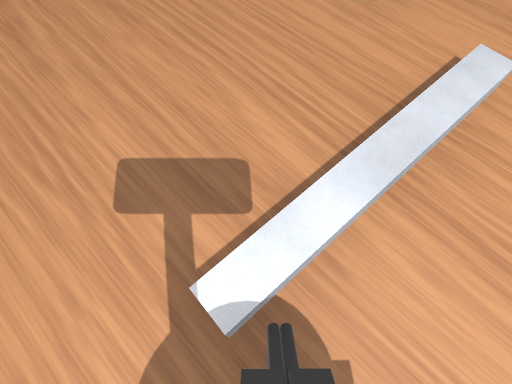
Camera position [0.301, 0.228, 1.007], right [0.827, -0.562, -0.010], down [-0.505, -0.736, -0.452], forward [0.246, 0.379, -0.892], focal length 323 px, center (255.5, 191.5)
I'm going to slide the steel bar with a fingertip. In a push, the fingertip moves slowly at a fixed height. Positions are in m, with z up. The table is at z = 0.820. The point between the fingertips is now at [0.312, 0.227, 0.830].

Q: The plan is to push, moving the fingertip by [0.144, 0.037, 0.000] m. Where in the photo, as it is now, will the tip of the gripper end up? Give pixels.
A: [425, 153]

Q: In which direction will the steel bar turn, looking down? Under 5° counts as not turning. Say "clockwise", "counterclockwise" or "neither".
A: neither

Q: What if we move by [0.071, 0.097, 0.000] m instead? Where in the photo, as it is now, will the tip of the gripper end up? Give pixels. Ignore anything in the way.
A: [280, 143]
